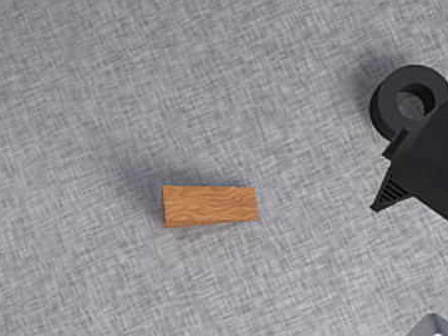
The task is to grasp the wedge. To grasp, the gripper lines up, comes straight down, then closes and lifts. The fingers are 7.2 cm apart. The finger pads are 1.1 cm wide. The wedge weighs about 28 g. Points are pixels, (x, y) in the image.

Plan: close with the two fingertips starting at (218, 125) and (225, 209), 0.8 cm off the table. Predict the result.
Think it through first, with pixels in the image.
Way in: a finger hits the wedge at (220, 213).
Answer: A finger hits the wedge on the way in.
